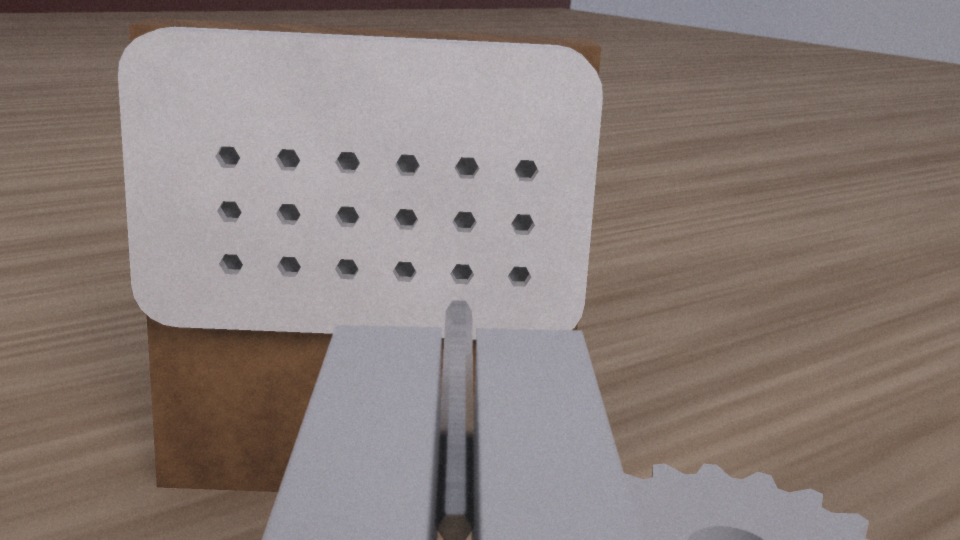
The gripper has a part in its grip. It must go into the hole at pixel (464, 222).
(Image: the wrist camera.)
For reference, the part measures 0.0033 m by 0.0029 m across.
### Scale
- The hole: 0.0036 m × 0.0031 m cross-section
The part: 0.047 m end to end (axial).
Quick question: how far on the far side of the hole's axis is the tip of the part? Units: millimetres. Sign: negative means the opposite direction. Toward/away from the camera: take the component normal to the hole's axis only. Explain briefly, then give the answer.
Tip at [458, 310], hole at [464, 222]
Gap along the axis ≈ 23.4 mm
Pushed straight in, it lands at [460, 253]
Its miss has a component of 31.5 px farther from the camera
Scale that way ≈ 6.51 px/mm
Offset = 31.5 / 6.51 = 4.8 mm
Answer: 4.8
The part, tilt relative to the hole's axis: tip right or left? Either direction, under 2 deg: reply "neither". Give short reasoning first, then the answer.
Tip at [458, 310]
30 mm back along its center line: [456, 427]
If it were straight, that would be at [456, 420]
The difference has a component of 0.4 px right
At about 10.2 px/mm, that's 0.4 / 10.2 = 0.0 mm
Its back end leans asin(0.0 / 30) = 0° that way
Answer: neither
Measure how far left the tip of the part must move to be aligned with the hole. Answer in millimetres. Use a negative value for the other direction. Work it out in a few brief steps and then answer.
Tip at [458, 310], hole at [464, 222]
Gap along the axis ≈ 23.4 mm
Pushed straight in, it lands at [460, 253]
Its miss has a component of 3.8 px left
Scale that way ≈ 6.81 px/mm
Offset = 3.8 / 6.81 = 0.6 mm
Answer: -0.6
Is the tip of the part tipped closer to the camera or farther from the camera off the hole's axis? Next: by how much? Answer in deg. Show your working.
If it were straight, the part would be seen about 21° from end-on
It's seen about 22° from end-on
Its back end leans 22 - 21 = 1° farther from the camera, so its tip points closer to the camera
Answer: closer, 1 deg
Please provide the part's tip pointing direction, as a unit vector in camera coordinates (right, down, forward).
[-0.01, -0.34, 0.94]
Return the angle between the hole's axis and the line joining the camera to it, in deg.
16 deg
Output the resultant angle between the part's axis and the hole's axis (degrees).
1 deg
